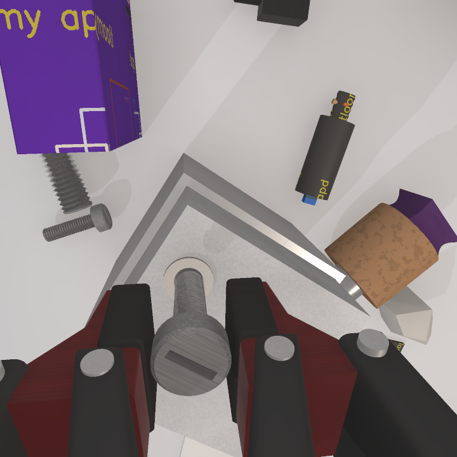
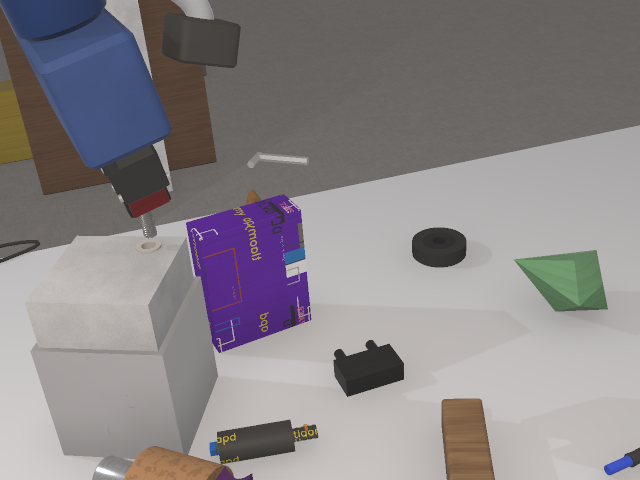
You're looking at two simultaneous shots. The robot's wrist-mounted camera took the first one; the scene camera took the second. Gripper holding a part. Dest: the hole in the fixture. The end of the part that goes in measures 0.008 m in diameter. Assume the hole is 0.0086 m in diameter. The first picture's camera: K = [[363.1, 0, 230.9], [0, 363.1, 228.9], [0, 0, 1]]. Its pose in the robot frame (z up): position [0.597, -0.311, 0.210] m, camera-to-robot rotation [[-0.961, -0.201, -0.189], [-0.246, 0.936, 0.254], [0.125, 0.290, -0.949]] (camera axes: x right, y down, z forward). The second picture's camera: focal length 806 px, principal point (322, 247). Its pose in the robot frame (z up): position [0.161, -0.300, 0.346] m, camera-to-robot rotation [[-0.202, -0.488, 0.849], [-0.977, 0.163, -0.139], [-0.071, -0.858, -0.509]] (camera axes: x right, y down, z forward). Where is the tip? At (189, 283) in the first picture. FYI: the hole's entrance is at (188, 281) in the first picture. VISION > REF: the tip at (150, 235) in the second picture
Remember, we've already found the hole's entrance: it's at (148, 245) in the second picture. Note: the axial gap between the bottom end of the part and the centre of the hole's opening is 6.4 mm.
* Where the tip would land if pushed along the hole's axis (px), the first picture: (189, 274)
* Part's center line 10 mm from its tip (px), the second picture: (147, 220)
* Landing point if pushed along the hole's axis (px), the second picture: (152, 244)
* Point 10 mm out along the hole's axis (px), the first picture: (189, 297)
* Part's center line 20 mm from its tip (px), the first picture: (190, 321)
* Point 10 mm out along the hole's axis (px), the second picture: (145, 230)
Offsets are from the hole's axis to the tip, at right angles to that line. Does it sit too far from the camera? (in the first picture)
No.
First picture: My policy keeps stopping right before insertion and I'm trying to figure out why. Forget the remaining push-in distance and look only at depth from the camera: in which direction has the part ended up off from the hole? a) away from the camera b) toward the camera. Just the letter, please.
b
